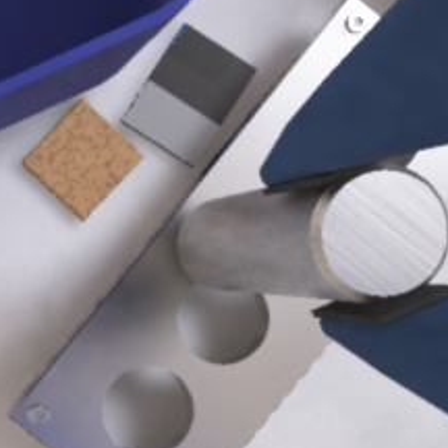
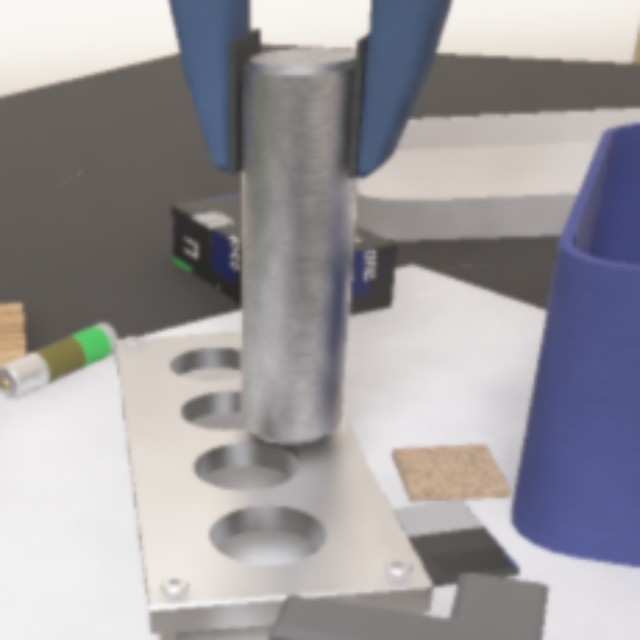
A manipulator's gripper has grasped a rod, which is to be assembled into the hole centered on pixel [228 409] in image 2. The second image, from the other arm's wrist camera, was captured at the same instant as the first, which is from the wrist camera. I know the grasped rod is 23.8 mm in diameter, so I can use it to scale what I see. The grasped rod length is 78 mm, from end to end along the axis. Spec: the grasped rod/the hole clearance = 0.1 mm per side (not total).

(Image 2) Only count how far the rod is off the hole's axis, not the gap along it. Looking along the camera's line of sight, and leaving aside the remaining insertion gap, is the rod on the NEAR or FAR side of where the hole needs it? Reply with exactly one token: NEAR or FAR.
NEAR
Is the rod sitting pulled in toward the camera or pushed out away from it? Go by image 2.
Pulled in toward the camera, 12 mm.
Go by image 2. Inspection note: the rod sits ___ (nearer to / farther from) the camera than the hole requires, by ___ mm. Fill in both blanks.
Nearer to, 12 mm
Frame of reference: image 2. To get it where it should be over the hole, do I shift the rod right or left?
left
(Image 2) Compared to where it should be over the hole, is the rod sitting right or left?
right
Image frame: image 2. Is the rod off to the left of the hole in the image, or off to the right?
It's off to the right.
